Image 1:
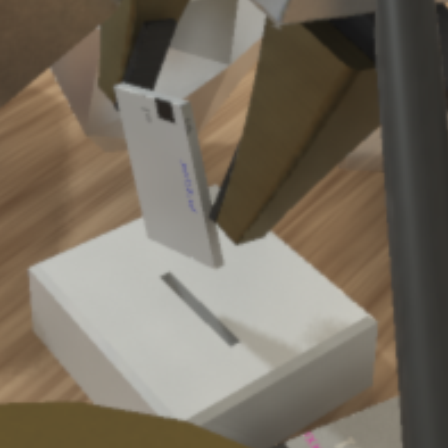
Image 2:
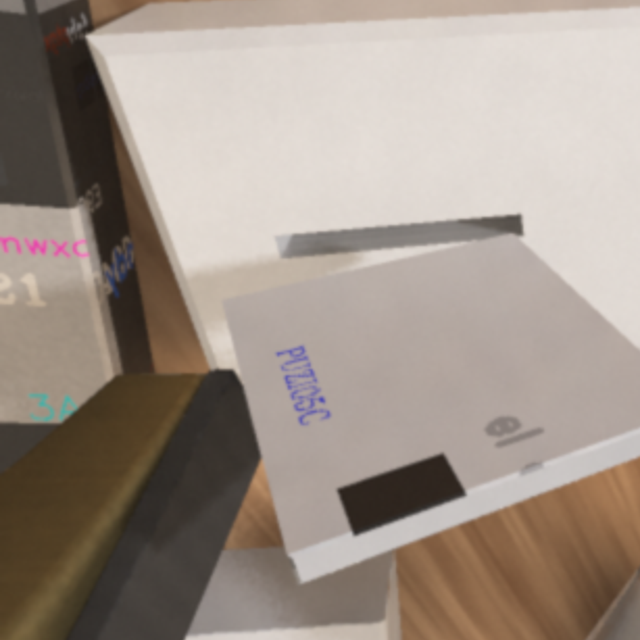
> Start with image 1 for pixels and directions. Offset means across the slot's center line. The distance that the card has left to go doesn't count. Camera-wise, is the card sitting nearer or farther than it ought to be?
nearer
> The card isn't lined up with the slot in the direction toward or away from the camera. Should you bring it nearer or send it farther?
Farther
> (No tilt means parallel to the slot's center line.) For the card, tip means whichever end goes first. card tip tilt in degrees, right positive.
11
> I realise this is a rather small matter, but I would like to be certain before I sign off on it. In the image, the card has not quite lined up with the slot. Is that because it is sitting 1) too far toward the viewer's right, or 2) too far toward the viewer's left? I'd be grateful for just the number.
2
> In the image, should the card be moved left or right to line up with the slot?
Right
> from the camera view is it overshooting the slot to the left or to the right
to the left
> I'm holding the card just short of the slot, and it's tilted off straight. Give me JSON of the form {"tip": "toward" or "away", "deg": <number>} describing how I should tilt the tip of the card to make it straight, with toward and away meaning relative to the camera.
{"tip": "away", "deg": 16}
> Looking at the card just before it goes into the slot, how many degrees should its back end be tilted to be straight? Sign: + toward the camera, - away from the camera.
+16°
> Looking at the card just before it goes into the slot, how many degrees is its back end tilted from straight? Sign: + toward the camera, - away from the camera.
-16°
